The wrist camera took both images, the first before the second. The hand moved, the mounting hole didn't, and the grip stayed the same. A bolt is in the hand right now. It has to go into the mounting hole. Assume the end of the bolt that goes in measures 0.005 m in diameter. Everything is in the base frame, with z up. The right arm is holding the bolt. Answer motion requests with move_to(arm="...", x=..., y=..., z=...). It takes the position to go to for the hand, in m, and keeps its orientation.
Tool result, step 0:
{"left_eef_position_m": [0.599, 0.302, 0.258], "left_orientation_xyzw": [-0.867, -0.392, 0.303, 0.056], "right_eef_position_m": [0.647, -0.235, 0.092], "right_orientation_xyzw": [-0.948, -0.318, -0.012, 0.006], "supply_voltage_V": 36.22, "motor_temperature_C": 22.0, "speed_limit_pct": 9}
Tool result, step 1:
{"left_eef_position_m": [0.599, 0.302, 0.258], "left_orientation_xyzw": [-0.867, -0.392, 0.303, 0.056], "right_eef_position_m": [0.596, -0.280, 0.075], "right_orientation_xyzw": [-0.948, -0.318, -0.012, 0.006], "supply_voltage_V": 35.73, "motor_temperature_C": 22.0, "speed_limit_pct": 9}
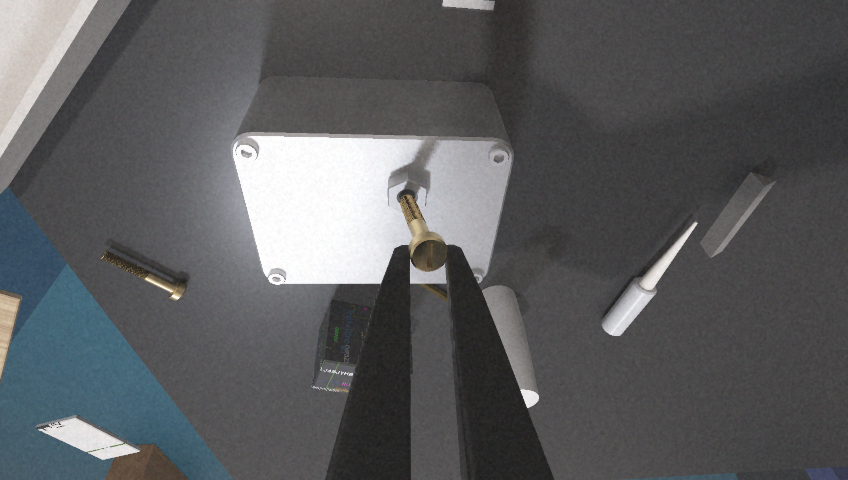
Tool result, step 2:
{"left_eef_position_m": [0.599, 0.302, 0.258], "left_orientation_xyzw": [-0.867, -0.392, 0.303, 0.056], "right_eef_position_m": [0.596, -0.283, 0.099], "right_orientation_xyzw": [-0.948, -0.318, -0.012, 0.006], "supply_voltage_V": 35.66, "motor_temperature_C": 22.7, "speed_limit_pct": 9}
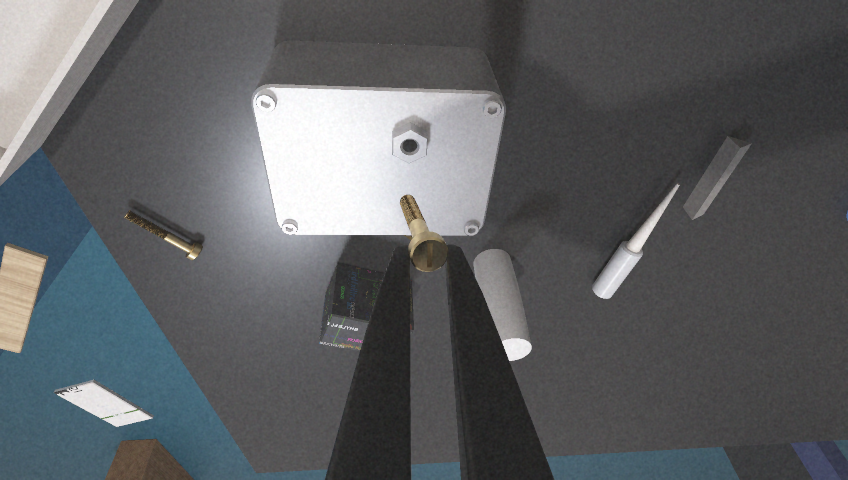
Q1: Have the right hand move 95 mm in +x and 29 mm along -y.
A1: move_to(arm="right", x=0.691, y=-0.312, z=0.099)
